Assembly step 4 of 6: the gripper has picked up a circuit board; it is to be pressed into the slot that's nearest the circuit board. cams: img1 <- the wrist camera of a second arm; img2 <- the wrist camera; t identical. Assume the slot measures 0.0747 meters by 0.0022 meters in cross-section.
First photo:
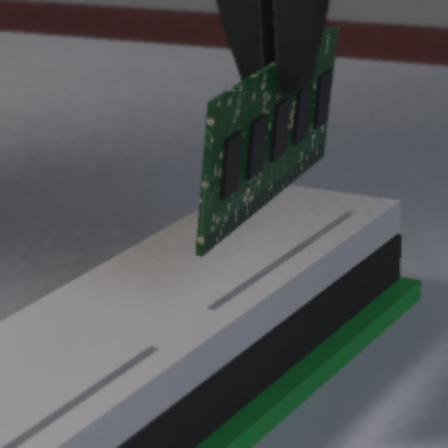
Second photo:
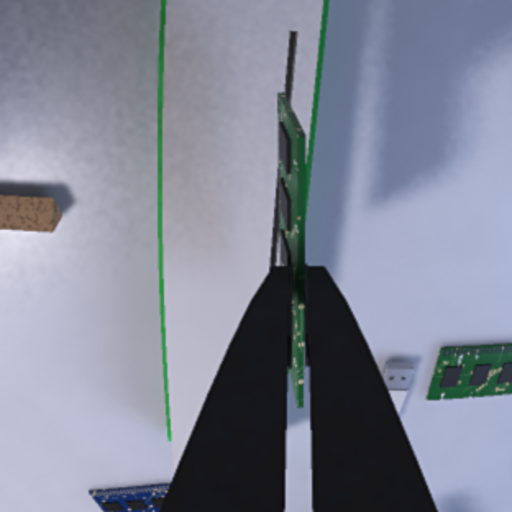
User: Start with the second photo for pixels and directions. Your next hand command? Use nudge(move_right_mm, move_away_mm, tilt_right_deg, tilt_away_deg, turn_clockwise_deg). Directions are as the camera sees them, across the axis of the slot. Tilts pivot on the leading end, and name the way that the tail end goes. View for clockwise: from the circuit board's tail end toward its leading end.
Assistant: nudge(2.2, -12.0, -5, -1, 5)
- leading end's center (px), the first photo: (265, 202)
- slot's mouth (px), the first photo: (287, 256)
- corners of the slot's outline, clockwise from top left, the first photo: (208, 306), (346, 212), (354, 213), (217, 308)
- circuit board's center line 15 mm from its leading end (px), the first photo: (272, 134)
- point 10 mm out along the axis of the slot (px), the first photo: (288, 213)
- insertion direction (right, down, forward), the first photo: [0.04, 0.94, 0.33]
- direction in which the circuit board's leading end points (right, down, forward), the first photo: [-0.02, 0.93, 0.38]
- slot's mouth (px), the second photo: (282, 161)
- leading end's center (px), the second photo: (282, 226)
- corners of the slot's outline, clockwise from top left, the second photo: (289, 34), (297, 35), (276, 270), (269, 269)
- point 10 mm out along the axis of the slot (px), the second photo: (284, 175)
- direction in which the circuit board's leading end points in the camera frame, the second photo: [-0.16, -0.39, 0.91]
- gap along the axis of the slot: 16.1 mm
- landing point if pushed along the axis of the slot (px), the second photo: (279, 200)
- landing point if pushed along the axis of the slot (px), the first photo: (264, 272)
